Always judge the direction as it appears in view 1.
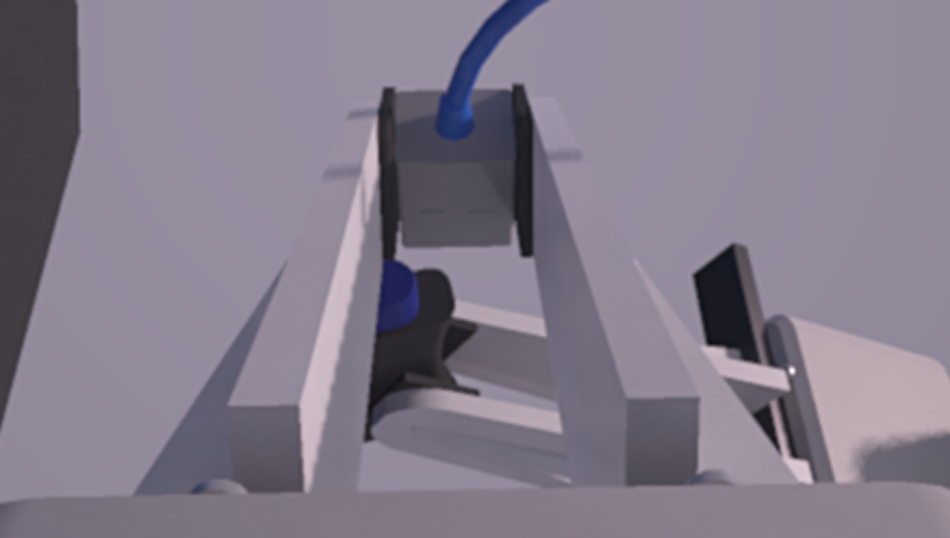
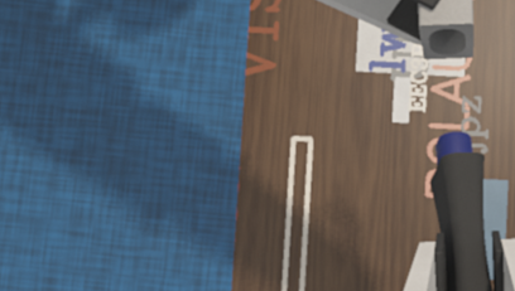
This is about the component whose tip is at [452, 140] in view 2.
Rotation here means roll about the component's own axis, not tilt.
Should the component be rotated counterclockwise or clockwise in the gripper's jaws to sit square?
Clockwise

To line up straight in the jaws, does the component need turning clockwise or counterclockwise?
Clockwise
